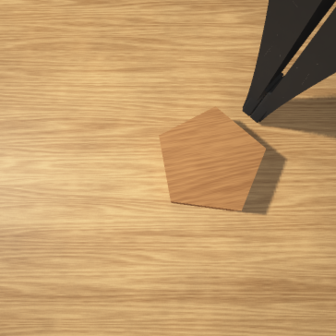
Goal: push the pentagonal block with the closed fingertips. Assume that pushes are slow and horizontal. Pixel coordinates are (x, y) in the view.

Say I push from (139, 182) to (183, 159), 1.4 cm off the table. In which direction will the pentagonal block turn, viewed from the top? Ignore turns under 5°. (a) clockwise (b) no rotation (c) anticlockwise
a
